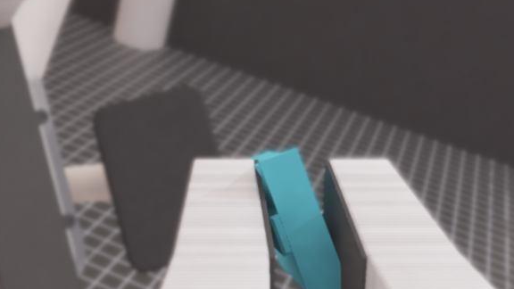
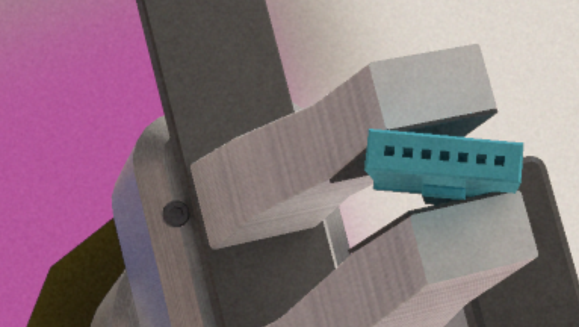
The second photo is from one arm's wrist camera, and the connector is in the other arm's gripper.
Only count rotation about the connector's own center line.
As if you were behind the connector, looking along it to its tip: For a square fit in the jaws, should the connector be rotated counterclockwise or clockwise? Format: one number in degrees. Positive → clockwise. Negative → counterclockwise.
20.5
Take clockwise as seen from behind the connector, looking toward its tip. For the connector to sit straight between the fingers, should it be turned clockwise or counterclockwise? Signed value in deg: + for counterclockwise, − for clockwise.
-20.5
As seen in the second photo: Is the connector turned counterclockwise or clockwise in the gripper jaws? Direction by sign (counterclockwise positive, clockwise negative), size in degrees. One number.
-20.5
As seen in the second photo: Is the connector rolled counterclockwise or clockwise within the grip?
Clockwise
